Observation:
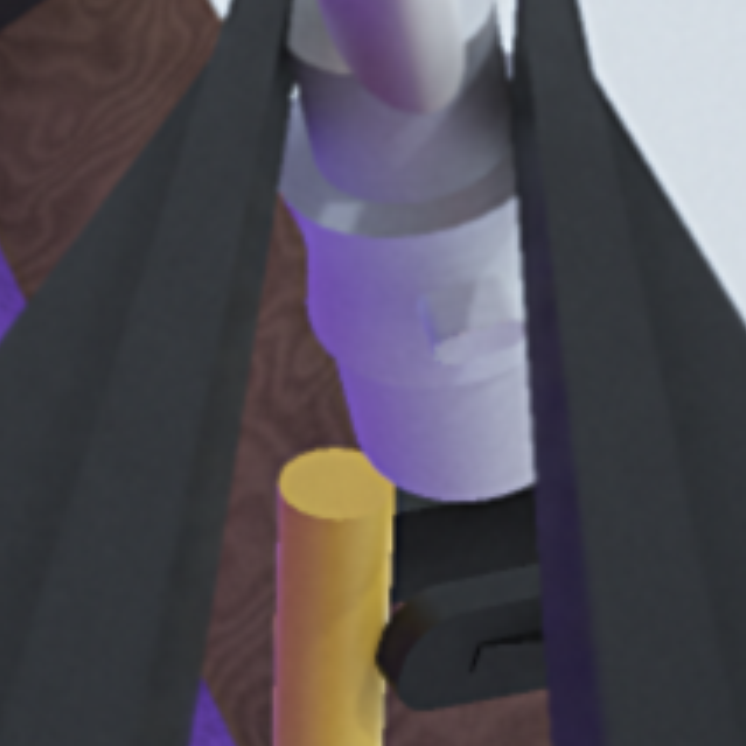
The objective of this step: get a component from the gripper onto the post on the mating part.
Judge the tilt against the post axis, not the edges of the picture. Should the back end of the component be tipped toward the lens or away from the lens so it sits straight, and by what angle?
Away from the lens, 15°

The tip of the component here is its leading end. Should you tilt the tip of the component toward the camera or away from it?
toward

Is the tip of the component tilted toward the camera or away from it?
away

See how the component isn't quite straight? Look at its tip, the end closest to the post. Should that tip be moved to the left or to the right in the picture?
Left

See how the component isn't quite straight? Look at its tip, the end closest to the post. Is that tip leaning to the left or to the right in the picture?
Right

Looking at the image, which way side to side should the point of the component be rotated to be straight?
Left

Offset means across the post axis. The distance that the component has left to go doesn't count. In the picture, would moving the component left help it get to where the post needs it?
Yes

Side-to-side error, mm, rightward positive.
11.0 mm

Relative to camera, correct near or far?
Far
